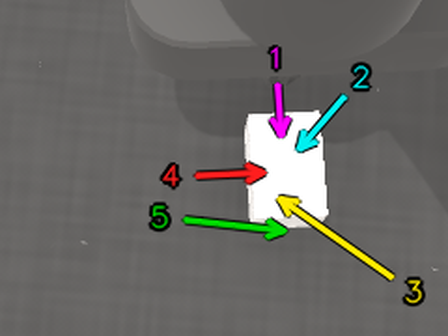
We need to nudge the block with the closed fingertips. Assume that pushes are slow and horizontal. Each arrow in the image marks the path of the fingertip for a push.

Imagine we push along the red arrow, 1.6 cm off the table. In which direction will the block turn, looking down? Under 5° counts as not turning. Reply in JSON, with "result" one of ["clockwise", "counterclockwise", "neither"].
{"result": "neither"}

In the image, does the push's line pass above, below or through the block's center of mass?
Through it

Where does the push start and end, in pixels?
From (197, 175) to (262, 172)
